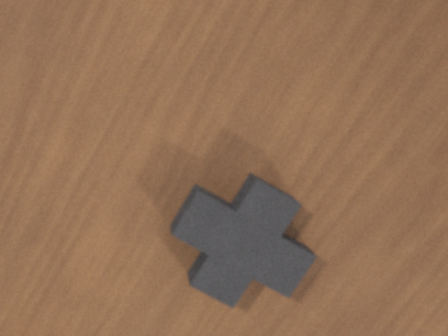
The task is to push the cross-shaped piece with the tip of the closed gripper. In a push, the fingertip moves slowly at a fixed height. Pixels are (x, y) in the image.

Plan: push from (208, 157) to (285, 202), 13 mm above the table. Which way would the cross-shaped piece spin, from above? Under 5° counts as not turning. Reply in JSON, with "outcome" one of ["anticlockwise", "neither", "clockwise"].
{"outcome": "clockwise"}
